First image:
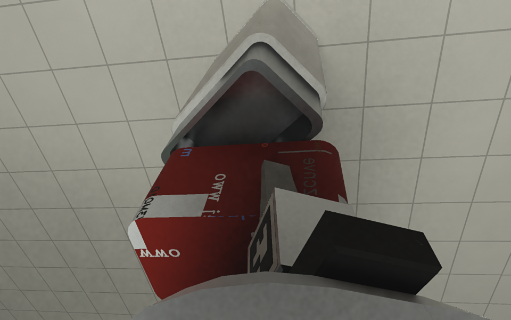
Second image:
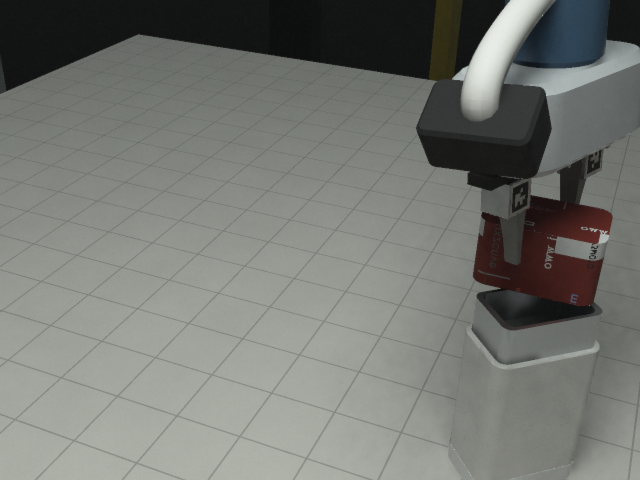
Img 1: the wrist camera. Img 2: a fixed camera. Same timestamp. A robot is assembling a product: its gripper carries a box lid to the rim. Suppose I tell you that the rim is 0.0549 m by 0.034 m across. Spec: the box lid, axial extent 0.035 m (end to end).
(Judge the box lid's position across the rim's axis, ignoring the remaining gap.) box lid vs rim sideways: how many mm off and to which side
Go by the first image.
10.2 mm, right

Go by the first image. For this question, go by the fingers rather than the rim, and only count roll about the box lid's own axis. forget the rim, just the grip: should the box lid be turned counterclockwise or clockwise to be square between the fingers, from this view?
clockwise

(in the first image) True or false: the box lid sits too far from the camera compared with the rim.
True

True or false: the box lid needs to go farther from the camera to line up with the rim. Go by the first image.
False

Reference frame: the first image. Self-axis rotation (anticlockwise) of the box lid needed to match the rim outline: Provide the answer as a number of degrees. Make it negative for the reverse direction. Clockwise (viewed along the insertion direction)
40

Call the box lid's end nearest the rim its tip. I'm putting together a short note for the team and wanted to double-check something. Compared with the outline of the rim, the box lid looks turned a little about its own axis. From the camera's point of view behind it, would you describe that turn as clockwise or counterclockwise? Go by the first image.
Clockwise
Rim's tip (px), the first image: (236, 142)
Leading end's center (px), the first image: (255, 188)
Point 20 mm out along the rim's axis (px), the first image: (226, 176)
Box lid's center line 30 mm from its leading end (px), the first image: (244, 253)
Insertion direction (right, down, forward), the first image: [0.11, -0.55, 0.83]
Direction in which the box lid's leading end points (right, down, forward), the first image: [0.11, -0.55, 0.83]
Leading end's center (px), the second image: (535, 275)
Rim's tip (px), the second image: (538, 303)
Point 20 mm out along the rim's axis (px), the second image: (545, 268)
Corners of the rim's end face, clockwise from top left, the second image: (472, 293), (567, 277), (606, 313), (506, 332)
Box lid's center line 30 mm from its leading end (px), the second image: (545, 224)
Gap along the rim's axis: 0.0048 m
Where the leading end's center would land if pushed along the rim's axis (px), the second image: (534, 283)
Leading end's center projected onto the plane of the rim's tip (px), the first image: (256, 180)
